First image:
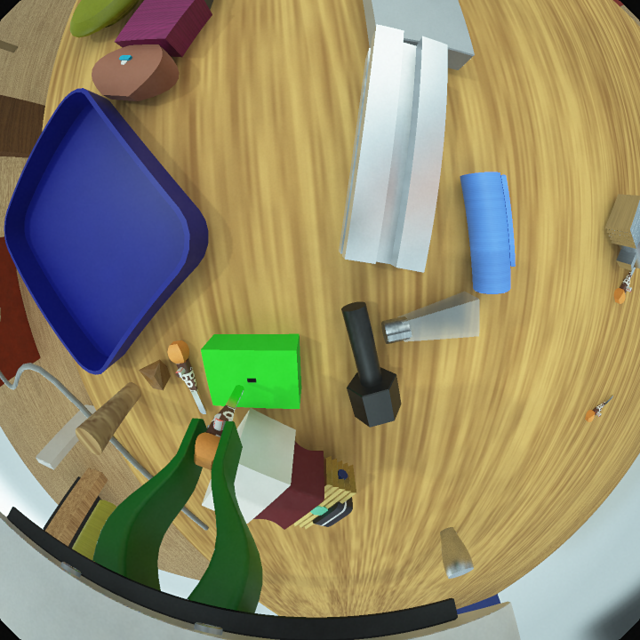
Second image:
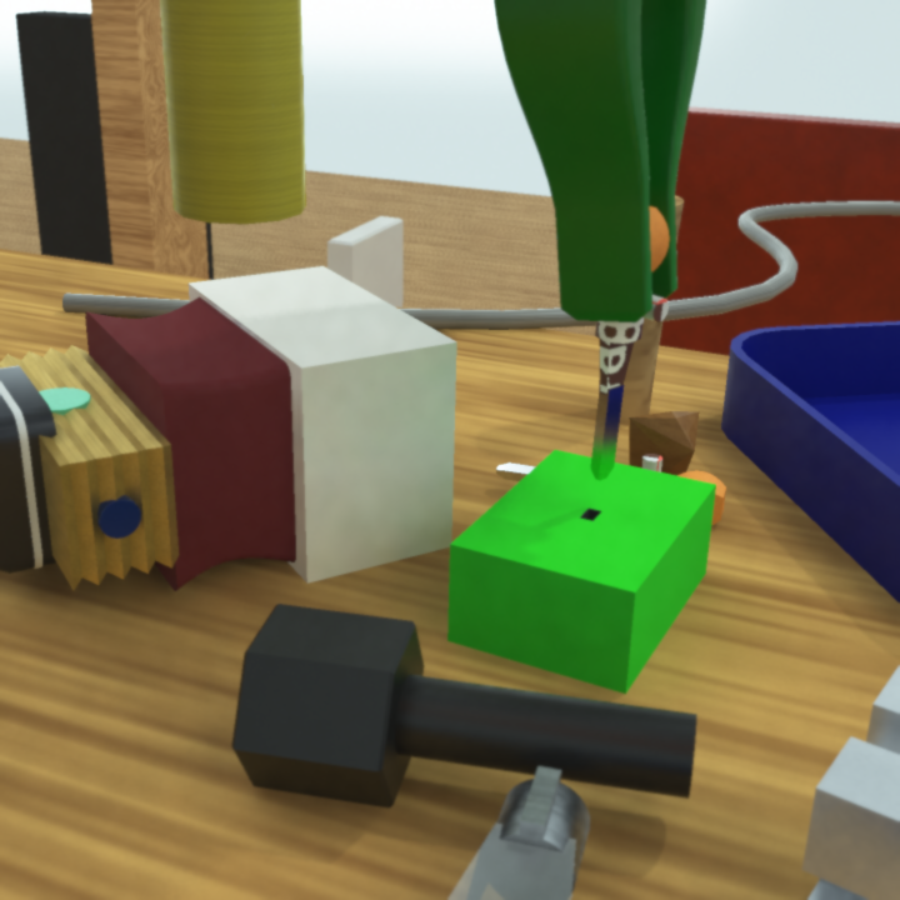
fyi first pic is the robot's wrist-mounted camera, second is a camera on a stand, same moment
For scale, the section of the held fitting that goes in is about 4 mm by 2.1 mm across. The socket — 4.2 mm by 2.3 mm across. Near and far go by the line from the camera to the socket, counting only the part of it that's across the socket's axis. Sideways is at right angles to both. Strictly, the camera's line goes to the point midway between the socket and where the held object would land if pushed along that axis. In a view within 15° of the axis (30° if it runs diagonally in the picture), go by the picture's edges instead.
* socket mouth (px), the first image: (251, 380)
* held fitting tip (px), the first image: (240, 386)
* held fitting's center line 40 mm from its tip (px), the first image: (211, 446)
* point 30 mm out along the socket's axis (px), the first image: (235, 422)
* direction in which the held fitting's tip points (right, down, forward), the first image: [0.01, -0.31, 0.95]
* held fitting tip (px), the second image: (601, 478)
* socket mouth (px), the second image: (590, 514)
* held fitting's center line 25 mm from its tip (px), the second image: (617, 342)
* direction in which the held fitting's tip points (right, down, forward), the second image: [-0.06, 0.92, 0.39]
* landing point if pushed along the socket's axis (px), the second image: (598, 505)
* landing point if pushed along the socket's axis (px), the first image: (243, 380)
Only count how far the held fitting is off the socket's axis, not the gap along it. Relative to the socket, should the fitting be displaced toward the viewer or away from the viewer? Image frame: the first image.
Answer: Toward the viewer
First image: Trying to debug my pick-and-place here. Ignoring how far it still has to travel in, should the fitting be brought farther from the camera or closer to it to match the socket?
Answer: Closer
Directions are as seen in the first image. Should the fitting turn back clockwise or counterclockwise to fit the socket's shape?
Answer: counterclockwise
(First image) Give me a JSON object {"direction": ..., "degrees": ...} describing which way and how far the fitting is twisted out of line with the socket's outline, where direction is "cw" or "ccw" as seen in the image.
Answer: {"direction": "cw", "degrees": 19.9}
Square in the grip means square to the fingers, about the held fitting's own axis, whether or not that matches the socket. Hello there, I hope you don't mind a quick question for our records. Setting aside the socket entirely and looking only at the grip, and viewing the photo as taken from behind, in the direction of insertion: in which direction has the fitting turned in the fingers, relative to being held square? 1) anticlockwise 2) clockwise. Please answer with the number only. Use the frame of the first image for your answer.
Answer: 2
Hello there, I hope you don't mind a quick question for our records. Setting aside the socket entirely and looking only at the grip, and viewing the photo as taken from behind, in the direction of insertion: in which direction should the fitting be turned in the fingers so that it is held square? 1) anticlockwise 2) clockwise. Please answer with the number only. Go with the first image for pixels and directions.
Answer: 1
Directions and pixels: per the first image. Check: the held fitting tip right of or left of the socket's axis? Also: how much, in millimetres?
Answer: left, 3.6 mm
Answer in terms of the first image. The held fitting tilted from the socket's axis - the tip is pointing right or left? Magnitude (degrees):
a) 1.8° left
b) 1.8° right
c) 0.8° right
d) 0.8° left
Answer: b
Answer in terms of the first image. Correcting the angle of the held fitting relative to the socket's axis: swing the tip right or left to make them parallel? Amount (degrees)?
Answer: left, 1.8°
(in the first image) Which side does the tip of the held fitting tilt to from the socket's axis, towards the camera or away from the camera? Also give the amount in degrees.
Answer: away, 1.2°
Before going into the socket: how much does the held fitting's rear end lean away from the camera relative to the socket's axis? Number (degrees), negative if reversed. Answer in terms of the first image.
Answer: -1.2
